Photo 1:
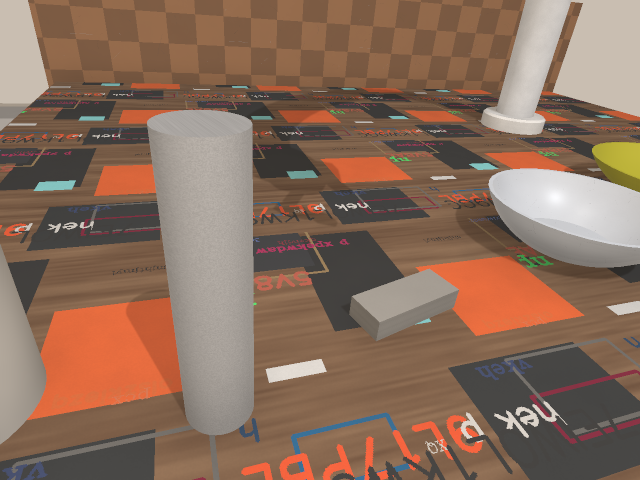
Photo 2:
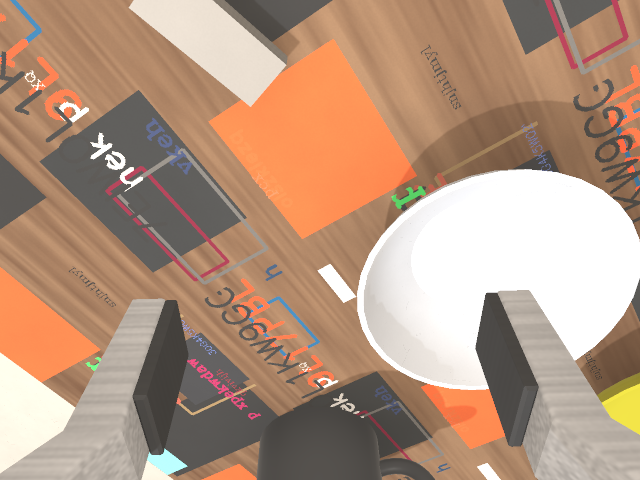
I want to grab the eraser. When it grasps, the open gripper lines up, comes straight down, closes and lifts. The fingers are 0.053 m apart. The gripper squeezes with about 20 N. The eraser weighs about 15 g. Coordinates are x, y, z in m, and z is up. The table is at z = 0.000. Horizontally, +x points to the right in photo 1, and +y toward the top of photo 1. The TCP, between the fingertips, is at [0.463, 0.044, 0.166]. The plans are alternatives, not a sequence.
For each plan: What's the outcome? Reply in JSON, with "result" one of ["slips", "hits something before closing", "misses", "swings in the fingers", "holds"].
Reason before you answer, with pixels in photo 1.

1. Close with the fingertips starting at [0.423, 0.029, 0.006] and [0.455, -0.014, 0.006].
Open fingertips: [371, 276] and [440, 326]
Their height above the table: 0.006 m
Way in: clear.
The fingers overlap it by 0.007 m from their tips.
Width at the pads: 0.024 m
Once gripped, the pads press on it head-on.
Weight: about 15 g
Center of mass: [404, 301], 0.001 m horizontally from the middle of where it's gripped
The pads can hold that.
Answer: {"result": "holds"}

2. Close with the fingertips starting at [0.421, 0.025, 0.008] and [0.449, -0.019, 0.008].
Open fingertips: [369, 277] and [433, 331]
Their height above the table: 0.008 m
Way in: clear.
The fingers overlap it by 0.005 m from their tips.
Width at the pads: 0.023 m
Once gripped, the pads press on it head-on.
Weight: about 15 g
Center of mass: [404, 301], 0.005 m horizontally from the middle of where it's gripped
The pads can hold that.
Answer: {"result": "holds"}

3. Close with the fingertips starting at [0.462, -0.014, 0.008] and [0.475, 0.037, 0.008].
Open fingertips: [455, 326] and [452, 272]
Their height above the table: 0.008 m
Way in: clear.
The fingers overlap it by 0.005 m from their tips.
They meet a corner or a slope.
That's too steep for friction to hold.
Answer: {"result": "slips"}
